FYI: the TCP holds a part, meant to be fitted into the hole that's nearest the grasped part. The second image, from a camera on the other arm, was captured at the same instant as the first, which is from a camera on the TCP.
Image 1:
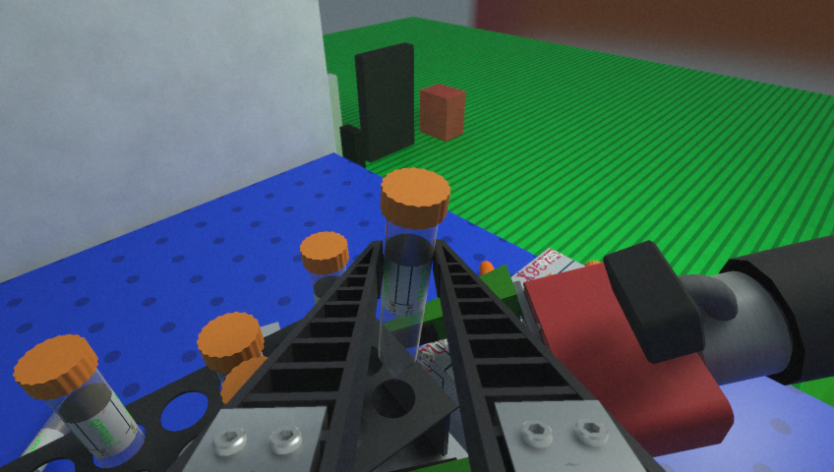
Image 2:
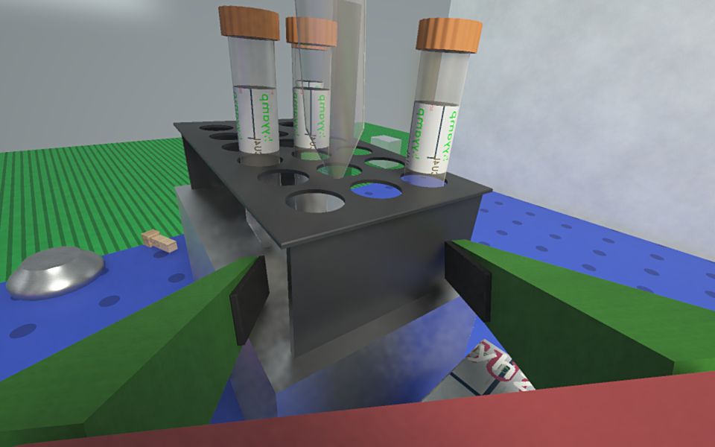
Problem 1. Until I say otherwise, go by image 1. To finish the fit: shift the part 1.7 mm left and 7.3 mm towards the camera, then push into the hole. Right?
No. Tilt the part's back end 5 deg left and 4 deg away from the camera, pivoting on its tip. Then make that move, and slide it straight in.
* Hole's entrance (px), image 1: (393, 397)
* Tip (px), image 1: (395, 372)
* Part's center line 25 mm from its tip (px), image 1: (399, 341)
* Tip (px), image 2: (336, 176)
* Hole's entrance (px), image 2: (315, 199)
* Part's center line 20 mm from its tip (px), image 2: (334, 116)
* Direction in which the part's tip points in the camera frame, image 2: [0.00, 0.85, 0.53]
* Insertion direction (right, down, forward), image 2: [-0.07, 0.89, 0.45]
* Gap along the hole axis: 9.9 mm
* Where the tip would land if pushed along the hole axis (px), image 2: (335, 202)
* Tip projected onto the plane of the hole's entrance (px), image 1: (396, 384)
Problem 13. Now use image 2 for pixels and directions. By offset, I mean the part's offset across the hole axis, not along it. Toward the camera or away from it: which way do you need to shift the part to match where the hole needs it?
Away
